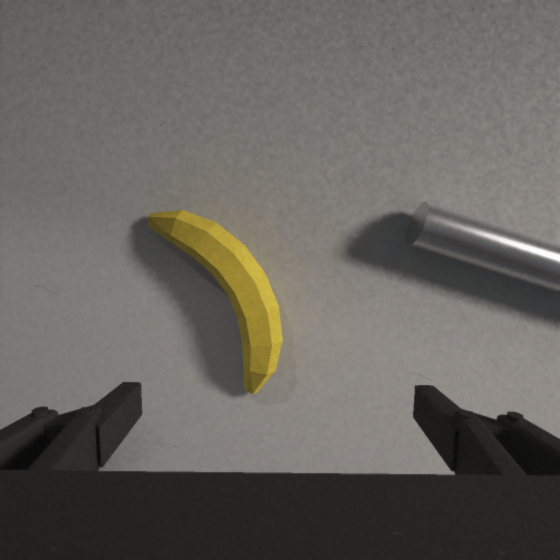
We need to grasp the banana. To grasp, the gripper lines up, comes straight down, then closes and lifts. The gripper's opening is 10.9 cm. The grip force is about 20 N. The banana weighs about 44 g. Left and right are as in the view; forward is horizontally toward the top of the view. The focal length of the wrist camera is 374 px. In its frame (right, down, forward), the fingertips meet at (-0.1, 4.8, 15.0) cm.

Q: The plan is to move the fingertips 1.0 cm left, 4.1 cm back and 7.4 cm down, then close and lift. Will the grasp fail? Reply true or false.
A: true

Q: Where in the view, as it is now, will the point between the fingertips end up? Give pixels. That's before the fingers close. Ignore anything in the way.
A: (262, 409)

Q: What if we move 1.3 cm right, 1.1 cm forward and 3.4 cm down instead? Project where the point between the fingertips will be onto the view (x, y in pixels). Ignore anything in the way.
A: (304, 346)

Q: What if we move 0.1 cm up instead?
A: (276, 401)

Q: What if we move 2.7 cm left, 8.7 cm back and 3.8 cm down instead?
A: (226, 523)
